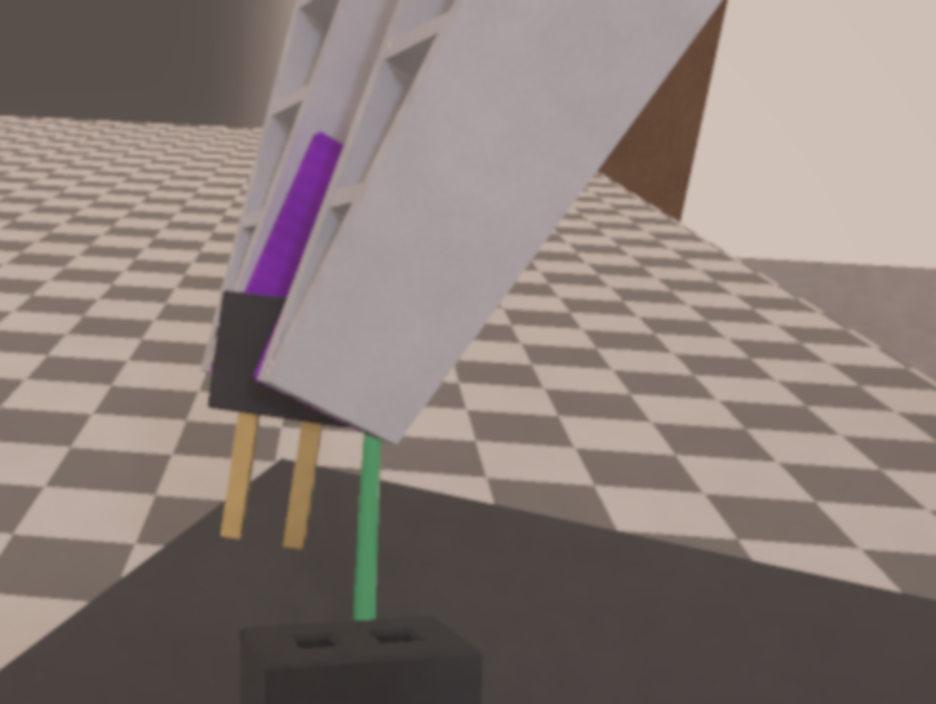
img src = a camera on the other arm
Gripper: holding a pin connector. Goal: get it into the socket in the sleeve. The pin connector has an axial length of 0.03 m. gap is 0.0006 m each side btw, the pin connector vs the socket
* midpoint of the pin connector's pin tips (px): [262, 541]
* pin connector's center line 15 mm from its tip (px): [280, 422]
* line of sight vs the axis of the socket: 73°
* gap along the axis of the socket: 2.9 mm
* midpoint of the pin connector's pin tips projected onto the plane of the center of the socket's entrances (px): [262, 563]
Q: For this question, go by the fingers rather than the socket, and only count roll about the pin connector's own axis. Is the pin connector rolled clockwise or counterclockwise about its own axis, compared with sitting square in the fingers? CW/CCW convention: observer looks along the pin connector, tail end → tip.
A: clockwise
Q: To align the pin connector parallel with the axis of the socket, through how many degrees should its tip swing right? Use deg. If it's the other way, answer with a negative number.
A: 9
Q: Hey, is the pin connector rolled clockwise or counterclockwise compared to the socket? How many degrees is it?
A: clockwise, 21°
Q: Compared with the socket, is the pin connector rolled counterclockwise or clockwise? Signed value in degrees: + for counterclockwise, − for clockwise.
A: -21
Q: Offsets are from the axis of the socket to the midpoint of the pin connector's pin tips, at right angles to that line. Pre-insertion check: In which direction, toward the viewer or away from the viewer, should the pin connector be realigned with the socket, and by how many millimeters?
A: Toward the viewer, 32.3 mm
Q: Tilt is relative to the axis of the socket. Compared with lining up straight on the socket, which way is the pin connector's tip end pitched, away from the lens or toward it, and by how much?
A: Toward the lens, 4°
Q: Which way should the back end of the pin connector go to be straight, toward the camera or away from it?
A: Toward the camera, by 4°.
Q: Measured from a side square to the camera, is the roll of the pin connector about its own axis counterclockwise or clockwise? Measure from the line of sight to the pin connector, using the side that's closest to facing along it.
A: clockwise
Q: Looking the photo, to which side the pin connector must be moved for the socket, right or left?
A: Right
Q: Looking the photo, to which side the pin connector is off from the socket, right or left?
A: Left
